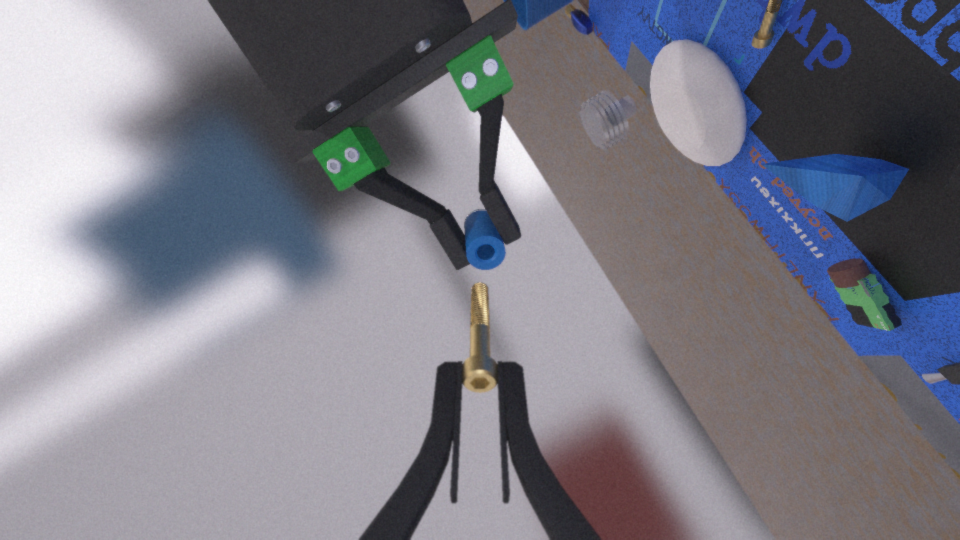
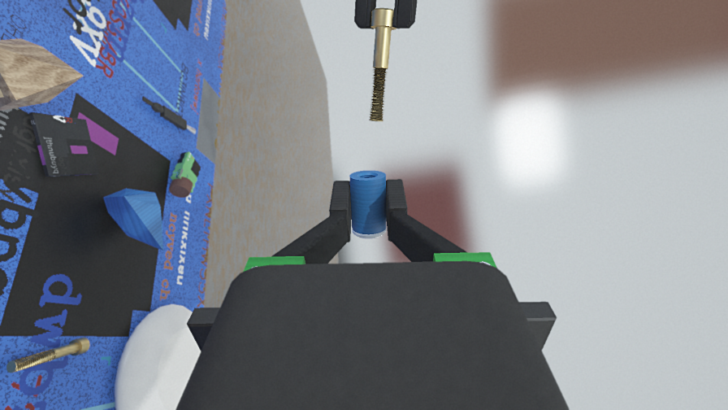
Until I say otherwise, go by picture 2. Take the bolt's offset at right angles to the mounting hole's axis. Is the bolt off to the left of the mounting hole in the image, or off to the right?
It's off to the right.
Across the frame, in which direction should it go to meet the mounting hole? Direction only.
left
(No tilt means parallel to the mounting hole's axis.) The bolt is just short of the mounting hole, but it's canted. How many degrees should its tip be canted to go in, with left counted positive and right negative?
-6°
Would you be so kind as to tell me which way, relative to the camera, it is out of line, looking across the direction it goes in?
Toward the camera
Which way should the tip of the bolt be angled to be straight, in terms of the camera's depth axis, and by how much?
Away from the camera, 2°
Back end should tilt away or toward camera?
toward
